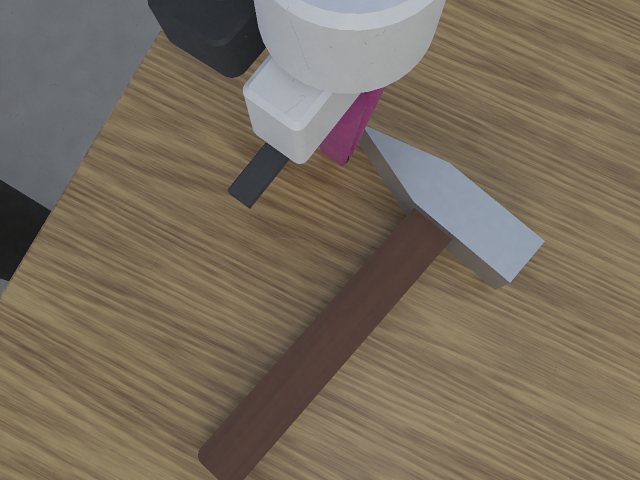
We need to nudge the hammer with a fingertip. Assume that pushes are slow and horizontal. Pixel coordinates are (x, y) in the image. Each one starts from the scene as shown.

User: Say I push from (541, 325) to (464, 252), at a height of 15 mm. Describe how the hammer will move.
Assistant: It slides along with almost no turn.

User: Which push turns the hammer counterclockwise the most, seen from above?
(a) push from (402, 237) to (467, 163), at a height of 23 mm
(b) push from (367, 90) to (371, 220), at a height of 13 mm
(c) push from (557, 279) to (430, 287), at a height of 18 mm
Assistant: (b)
